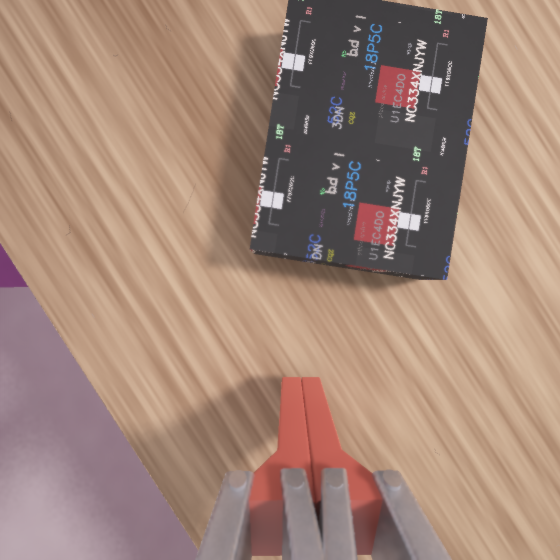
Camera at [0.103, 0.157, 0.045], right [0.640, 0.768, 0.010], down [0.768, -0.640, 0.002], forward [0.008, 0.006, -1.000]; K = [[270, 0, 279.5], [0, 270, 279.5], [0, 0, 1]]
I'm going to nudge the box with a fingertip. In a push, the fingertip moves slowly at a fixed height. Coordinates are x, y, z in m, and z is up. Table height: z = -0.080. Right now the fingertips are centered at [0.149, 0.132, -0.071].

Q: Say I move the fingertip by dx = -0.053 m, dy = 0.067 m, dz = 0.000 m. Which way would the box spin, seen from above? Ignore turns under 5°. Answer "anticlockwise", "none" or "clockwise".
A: none
